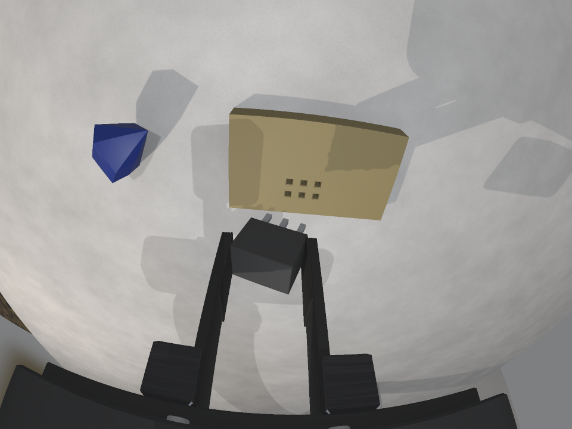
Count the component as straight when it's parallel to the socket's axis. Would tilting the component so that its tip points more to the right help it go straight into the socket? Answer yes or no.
no

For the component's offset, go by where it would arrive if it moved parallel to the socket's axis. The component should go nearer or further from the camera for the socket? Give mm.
Further, 1.8 mm.

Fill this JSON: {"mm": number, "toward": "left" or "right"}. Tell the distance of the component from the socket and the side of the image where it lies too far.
{"mm": 9.8, "toward": "left"}

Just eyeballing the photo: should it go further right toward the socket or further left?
It should go further right.
